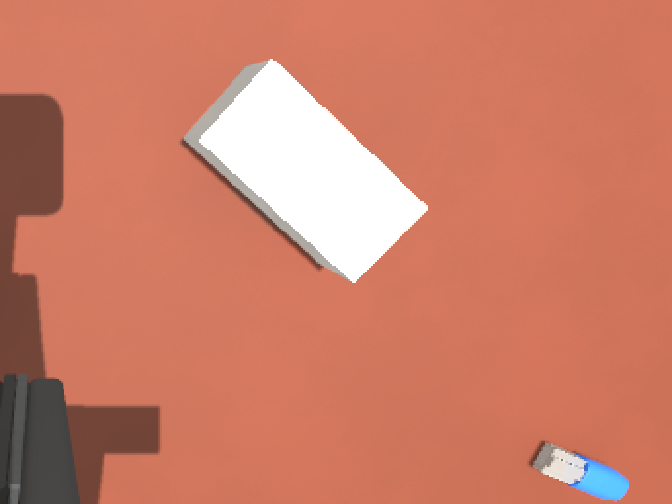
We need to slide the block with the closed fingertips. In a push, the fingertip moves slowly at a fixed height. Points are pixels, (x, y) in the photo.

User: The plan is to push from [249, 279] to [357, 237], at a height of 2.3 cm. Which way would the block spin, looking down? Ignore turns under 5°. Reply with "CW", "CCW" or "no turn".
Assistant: CCW
